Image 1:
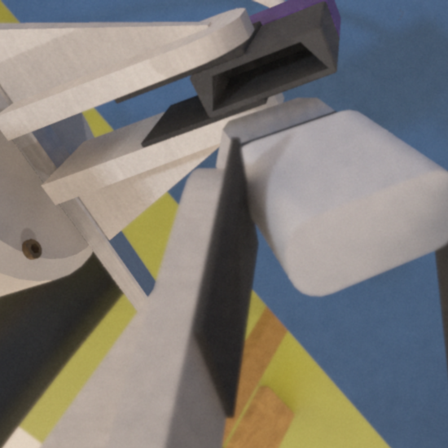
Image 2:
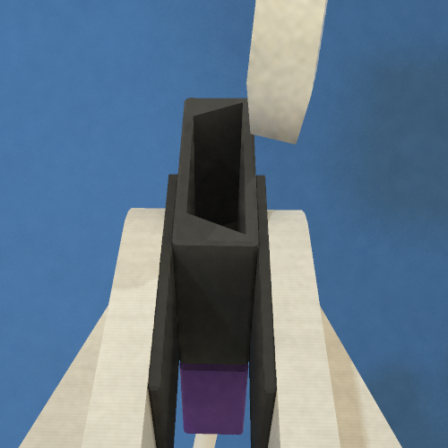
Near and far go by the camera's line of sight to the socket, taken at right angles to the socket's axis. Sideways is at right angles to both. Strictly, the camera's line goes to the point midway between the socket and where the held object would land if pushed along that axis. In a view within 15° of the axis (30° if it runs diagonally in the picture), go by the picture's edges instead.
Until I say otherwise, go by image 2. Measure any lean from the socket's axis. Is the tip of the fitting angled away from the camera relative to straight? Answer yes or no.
no
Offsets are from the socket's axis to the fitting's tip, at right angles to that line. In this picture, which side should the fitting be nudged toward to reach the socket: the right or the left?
It should be nudged toward the left.
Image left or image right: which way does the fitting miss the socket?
Image right
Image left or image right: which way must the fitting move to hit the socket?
Image left
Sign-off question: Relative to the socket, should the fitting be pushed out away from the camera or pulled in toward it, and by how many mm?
Out away from the camera, 1 mm
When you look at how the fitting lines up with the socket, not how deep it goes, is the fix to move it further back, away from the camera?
Yes
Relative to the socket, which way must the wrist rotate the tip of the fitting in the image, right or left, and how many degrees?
Right, 3.7 degrees
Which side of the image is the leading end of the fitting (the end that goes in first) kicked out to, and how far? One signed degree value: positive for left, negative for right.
3.7°
